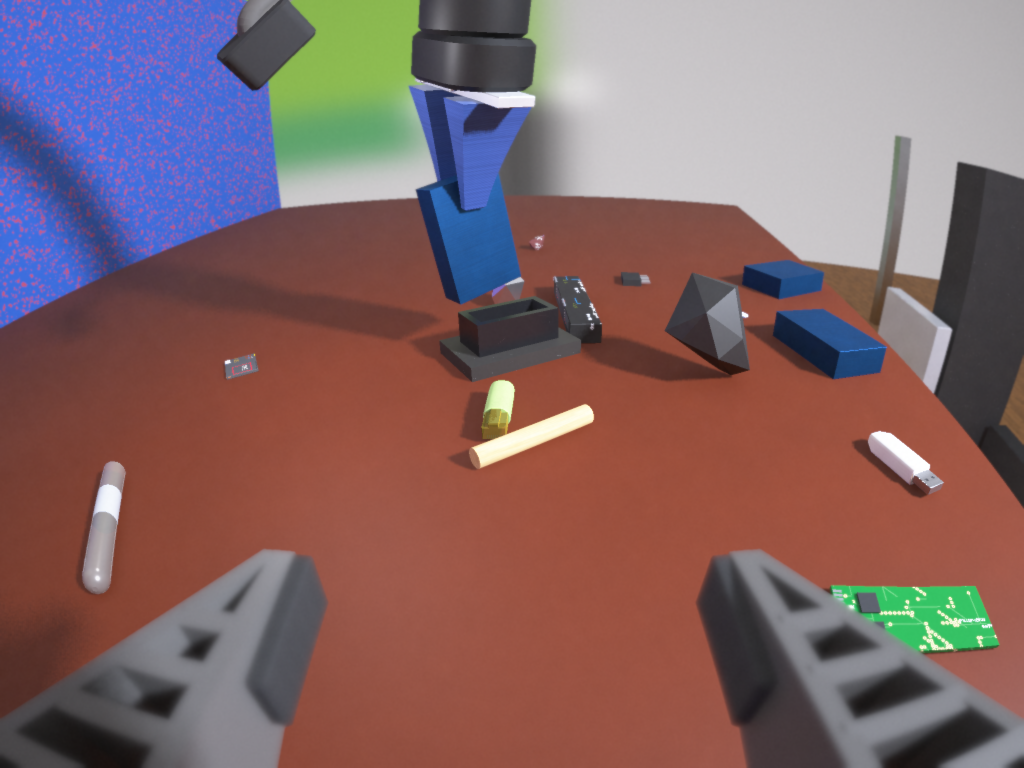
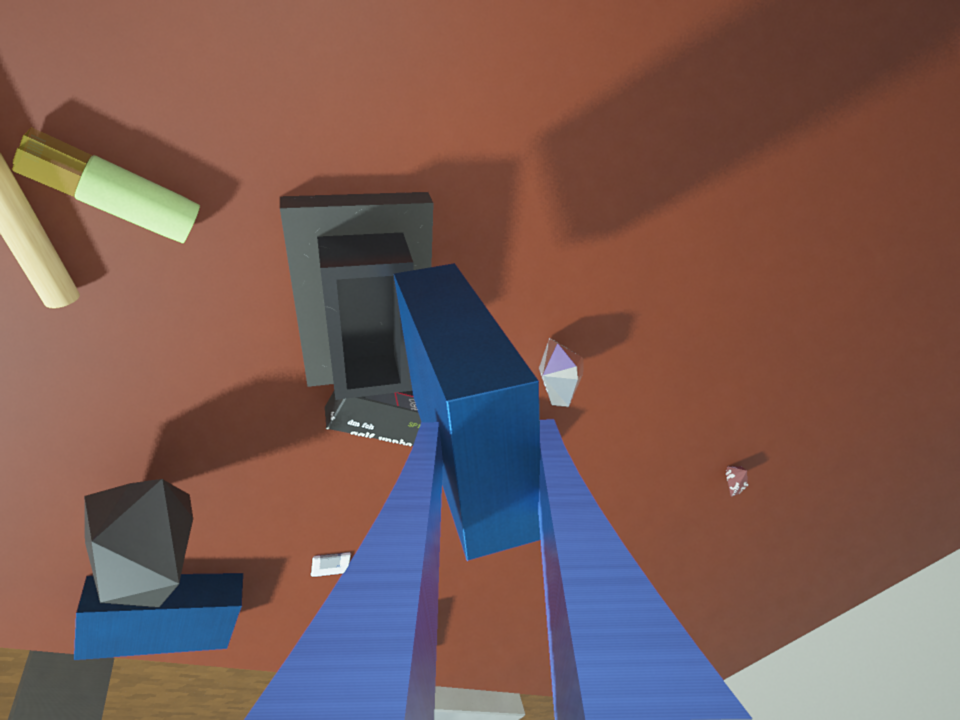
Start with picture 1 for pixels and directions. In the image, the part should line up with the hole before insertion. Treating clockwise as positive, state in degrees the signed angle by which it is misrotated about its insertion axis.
-6.2°

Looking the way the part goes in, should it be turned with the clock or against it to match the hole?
With it

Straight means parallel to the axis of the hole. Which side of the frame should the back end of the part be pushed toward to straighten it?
Right

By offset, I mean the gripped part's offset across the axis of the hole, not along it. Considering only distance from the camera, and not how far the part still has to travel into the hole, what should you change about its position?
Move it closer to the camera

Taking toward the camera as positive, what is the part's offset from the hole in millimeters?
-14.5 mm

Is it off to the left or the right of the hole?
left

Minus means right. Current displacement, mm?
15.3 mm

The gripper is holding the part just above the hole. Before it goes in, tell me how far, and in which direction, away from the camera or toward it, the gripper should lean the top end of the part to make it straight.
5.0 degrees, away from the camera

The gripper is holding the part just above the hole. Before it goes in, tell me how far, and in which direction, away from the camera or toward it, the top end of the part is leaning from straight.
5.0 degrees, toward the camera
